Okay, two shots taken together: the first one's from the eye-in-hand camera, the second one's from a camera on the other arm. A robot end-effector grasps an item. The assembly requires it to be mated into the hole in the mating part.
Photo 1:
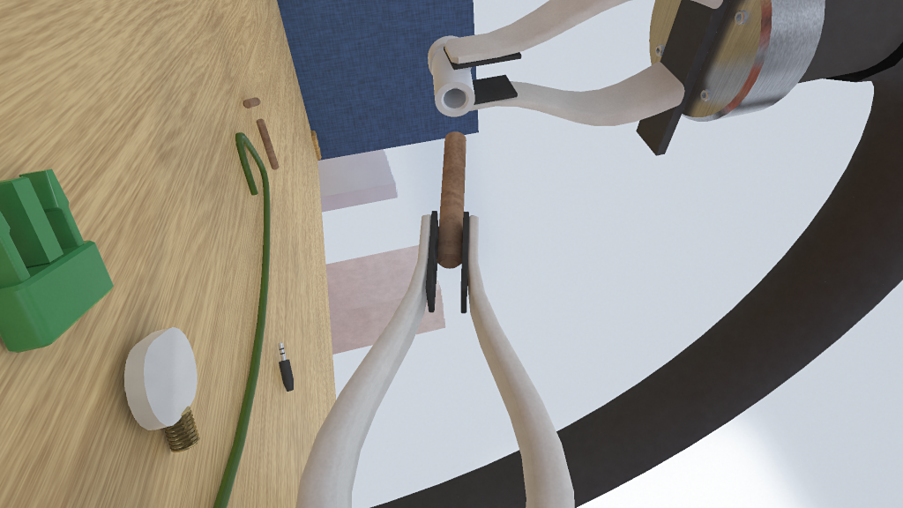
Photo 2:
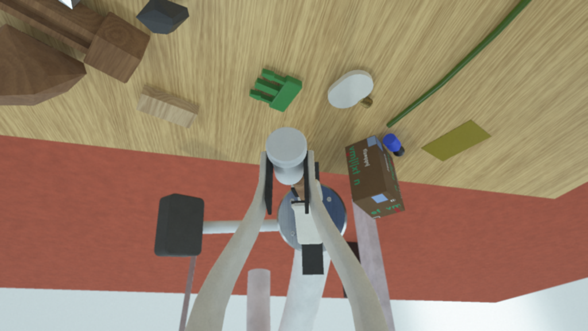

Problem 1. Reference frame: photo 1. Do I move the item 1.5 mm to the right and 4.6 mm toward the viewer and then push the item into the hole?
No. Tilt the item's tail end 7° to the right and 5° toward the viewer, pivoting on its tip. Then make that move, and guide it straight in.
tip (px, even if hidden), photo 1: [455, 137]
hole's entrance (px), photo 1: [455, 100]
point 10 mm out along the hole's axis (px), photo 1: [457, 115]
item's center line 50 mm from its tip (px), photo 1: [449, 251]
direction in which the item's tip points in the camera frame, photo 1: [0.04, -0.84, 0.54]
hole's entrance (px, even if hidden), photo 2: [289, 171]
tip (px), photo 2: [298, 180]
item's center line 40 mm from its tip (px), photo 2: [304, 194]
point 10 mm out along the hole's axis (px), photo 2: [289, 178]
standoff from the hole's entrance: 16.5 mm
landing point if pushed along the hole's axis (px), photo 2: [297, 169]
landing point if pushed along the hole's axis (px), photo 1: [452, 110]
